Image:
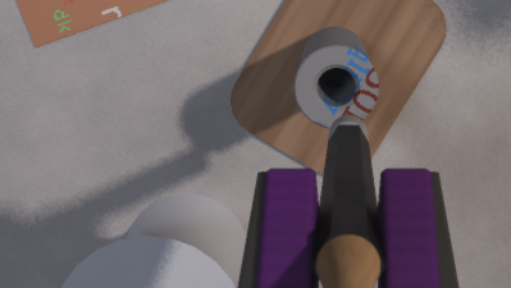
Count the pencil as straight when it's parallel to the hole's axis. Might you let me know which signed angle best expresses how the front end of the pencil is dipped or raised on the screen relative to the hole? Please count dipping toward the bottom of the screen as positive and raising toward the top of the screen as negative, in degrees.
+2°

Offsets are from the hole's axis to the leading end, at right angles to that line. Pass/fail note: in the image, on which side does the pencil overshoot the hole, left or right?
Right

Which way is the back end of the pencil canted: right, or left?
It's canted left.

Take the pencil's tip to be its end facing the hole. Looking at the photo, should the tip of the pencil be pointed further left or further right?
It should be pointed further left.

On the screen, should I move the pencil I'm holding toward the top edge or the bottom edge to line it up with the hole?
top

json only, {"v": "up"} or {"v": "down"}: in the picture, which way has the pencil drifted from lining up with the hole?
{"v": "down"}
